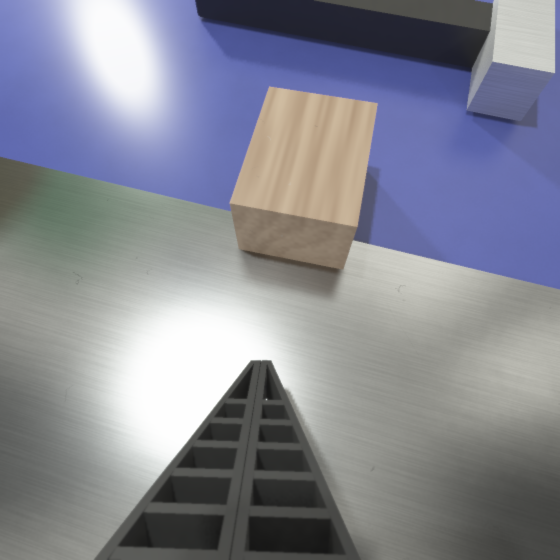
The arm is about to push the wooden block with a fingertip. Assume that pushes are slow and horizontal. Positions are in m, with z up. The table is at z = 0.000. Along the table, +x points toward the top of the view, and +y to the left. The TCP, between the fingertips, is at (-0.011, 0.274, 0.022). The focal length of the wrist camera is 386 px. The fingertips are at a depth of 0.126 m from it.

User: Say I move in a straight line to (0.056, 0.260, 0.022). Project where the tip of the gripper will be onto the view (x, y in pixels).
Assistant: (299, 206)

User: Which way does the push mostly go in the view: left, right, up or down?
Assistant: up

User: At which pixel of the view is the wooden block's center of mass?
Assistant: (306, 178)

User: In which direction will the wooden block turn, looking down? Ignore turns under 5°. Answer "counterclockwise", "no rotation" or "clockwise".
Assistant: no rotation
